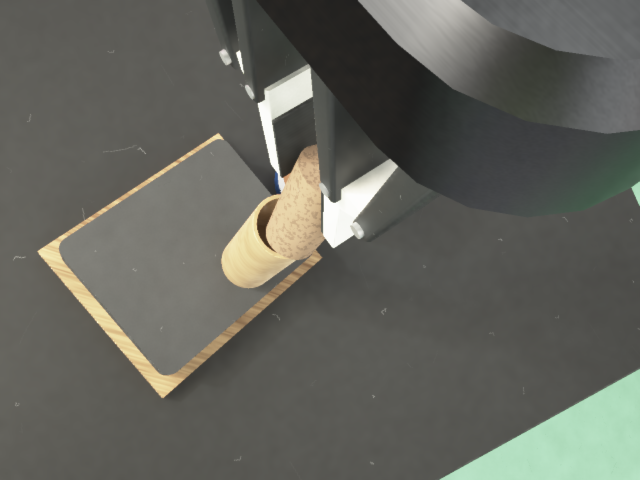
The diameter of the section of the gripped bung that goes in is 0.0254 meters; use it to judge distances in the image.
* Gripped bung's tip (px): (291, 237)
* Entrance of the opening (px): (285, 226)
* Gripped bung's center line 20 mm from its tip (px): (308, 209)
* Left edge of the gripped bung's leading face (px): (265, 233)
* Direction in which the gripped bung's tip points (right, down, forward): [-0.39, 0.56, 0.73]
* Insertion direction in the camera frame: [-0.35, 0.26, 0.90]
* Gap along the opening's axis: 5.5 mm
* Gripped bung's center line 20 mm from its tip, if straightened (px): (306, 223)
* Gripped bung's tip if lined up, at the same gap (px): (289, 222)
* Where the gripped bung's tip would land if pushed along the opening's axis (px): (287, 240)
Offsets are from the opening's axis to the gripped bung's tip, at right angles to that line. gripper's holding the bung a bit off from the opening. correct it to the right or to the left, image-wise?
to the left
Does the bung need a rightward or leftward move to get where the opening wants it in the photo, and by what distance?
Leftward, 0.8 mm
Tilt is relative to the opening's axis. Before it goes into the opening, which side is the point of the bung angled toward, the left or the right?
It's angled toward the left.
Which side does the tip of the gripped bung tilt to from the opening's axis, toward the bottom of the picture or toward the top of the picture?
Down
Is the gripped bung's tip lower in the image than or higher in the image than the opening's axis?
Lower
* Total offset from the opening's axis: 6.6 mm
